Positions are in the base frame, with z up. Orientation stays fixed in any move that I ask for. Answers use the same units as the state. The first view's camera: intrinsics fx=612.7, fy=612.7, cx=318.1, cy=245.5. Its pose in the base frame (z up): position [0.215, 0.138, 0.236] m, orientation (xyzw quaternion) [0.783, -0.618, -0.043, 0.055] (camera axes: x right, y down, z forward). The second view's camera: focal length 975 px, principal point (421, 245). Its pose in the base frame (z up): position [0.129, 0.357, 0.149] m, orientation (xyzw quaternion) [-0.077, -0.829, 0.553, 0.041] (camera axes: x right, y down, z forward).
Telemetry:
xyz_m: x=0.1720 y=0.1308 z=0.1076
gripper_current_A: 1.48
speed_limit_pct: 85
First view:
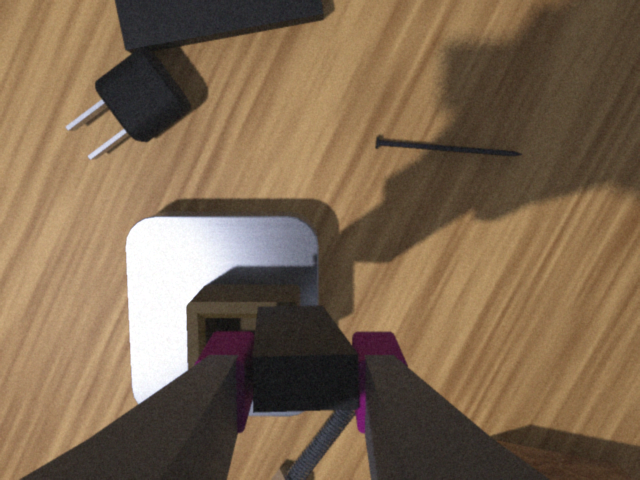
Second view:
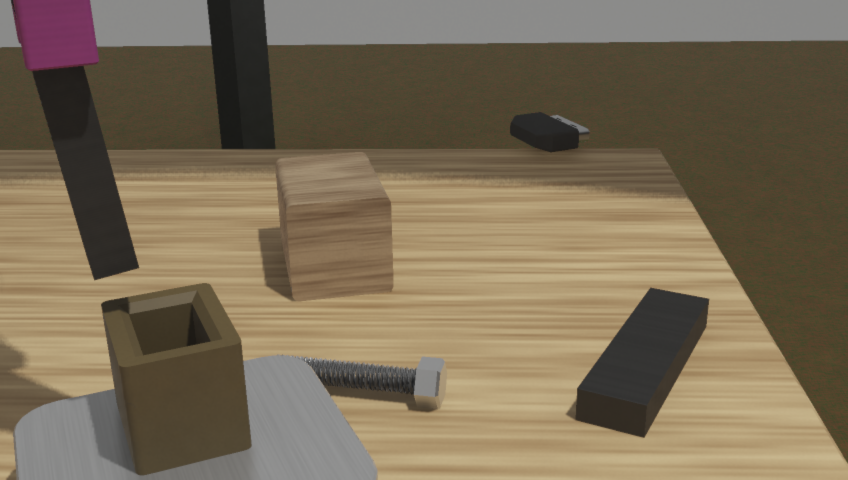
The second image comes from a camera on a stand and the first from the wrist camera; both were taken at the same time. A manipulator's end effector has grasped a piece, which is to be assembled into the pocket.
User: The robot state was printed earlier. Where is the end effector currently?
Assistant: x=0.1720 y=0.1308 z=0.1076
